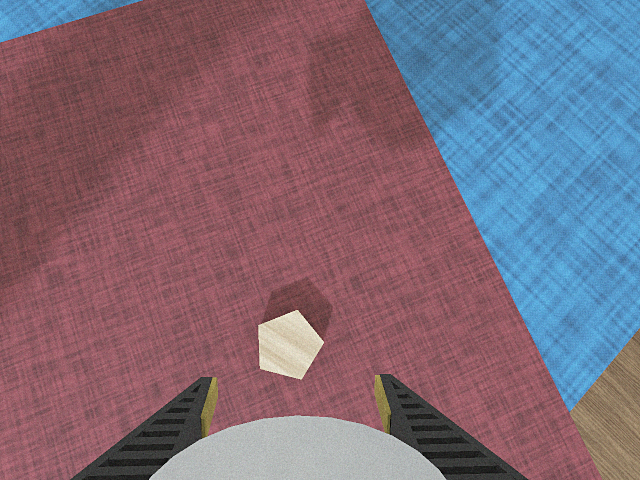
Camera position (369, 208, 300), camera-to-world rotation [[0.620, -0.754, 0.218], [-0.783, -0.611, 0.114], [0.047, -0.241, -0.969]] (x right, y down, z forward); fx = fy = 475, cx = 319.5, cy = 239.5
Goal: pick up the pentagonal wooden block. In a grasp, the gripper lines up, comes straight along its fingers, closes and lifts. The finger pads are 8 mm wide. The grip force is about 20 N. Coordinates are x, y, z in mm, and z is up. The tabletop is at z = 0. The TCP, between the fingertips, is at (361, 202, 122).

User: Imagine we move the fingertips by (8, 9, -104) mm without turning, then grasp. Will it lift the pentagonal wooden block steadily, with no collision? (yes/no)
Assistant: no

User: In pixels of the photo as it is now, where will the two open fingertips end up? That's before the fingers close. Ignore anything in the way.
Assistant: (244, 353) and (341, 352)

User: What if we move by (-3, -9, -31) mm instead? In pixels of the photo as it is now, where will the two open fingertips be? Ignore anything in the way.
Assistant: (243, 402) and (376, 399)

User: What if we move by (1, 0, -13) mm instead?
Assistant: (225, 381) and (371, 379)
